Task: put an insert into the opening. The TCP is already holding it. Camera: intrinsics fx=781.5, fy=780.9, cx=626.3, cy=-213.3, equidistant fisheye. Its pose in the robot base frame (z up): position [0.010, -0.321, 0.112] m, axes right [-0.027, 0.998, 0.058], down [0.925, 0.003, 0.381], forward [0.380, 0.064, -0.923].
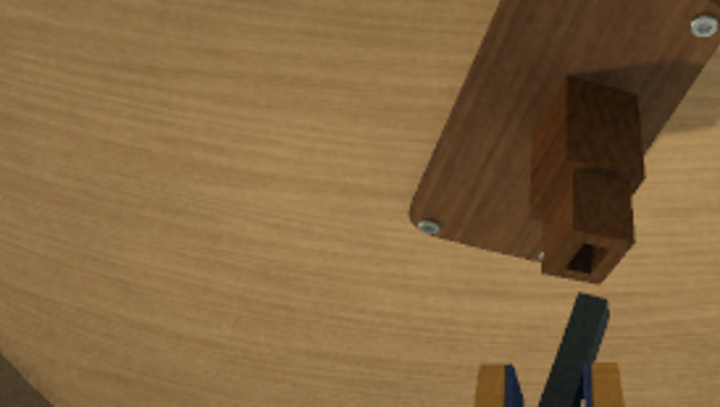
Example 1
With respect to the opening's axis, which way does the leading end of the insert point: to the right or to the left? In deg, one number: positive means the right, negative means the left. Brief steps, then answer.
Leading end at (594, 304)
10 mm back along its center line: (575, 360)
If it were straight, that would be at (596, 358)
The difference has a component of 21.2 px to the left
At about 6.79 px/mm, that's 21.2 / 6.79 = 3.1 mm
Its tail end leans asin(3.1 / 10) = 18° that way, so its leading end points to the right
Answer: 18
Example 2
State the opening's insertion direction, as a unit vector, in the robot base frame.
[0.00, 0.00, -1.00]
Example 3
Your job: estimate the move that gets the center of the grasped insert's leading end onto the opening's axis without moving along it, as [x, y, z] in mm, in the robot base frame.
[1.7, -0.9, 0.0]
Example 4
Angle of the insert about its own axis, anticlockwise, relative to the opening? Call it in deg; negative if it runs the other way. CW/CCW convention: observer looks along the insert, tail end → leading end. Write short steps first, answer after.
Across its leading end, its midline runs from (580, 301) to (608, 307)
Matched to the opening, that would run from (581, 299) to (607, 309)
So it's rolled about 24° anticlockwise
Answer: 24
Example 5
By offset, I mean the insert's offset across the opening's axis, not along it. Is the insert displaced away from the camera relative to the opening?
No
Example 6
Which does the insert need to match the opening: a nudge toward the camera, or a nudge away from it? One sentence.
It needs a nudge away from the camera.
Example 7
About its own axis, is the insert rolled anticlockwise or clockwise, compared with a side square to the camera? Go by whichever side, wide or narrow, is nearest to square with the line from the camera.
anticlockwise
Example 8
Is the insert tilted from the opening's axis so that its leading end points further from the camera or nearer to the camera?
nearer
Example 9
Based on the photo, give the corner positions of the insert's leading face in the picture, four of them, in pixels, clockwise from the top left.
(578, 291), (607, 299), (610, 316), (582, 309)
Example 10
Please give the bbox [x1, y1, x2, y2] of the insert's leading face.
[578, 291, 610, 316]
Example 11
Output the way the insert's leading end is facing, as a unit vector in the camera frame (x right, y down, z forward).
[0.26, -0.52, 0.81]
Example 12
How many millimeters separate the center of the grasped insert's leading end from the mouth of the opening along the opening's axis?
10.1 mm
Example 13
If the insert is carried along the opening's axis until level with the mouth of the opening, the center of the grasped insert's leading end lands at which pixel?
(592, 253)
